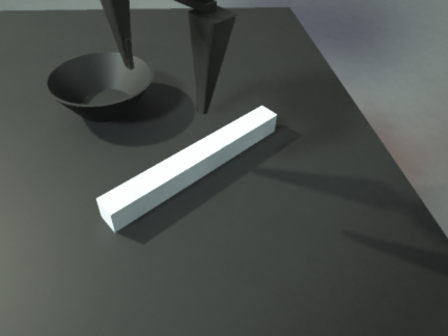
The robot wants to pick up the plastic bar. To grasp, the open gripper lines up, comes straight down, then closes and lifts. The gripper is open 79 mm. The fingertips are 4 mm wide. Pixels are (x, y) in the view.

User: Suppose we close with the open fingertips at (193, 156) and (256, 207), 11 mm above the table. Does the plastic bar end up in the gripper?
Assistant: No.
